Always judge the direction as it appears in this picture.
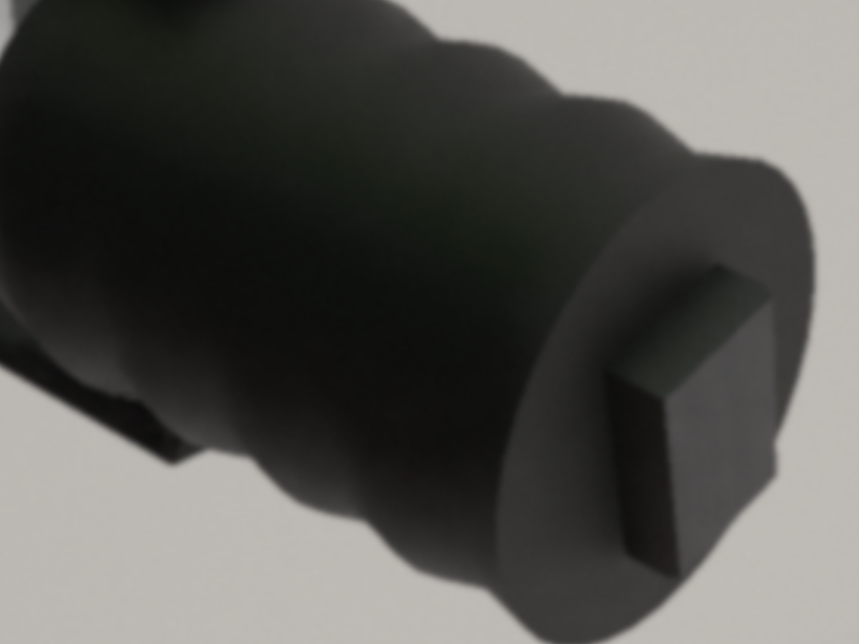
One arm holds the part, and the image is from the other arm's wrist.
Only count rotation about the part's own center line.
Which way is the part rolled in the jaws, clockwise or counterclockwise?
counterclockwise
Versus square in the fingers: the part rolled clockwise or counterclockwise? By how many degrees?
counterclockwise, 17°
